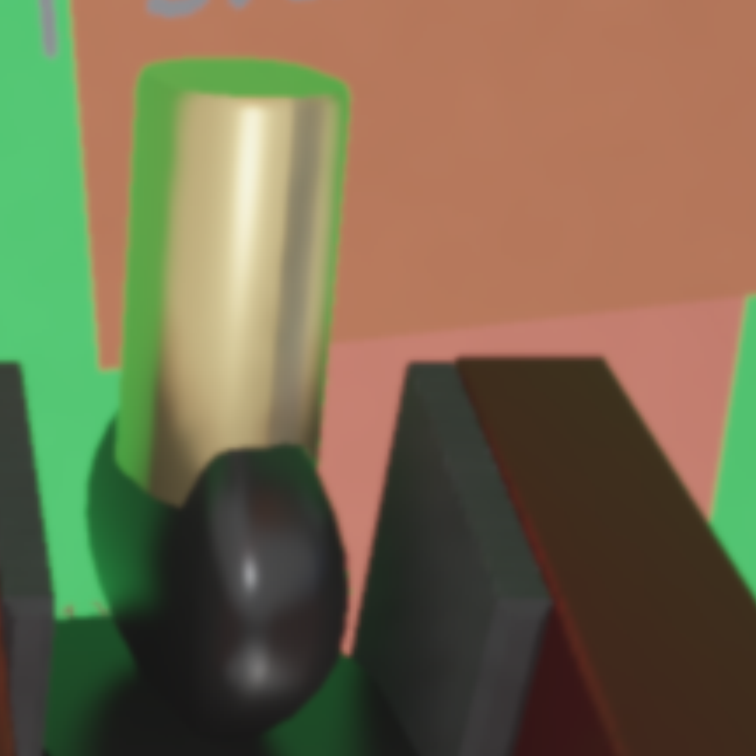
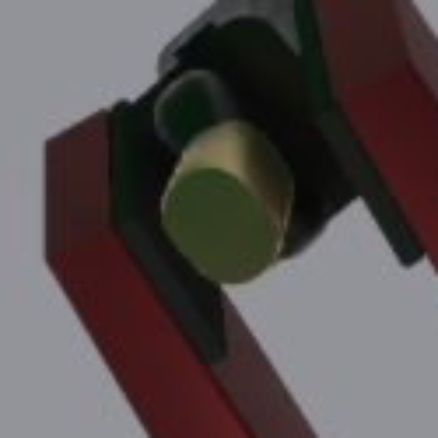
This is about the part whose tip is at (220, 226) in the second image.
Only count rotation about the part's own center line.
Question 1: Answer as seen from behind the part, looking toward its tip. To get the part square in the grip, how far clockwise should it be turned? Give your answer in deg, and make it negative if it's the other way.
-12
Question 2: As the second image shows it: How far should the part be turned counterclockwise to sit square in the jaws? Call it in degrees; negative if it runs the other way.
-12
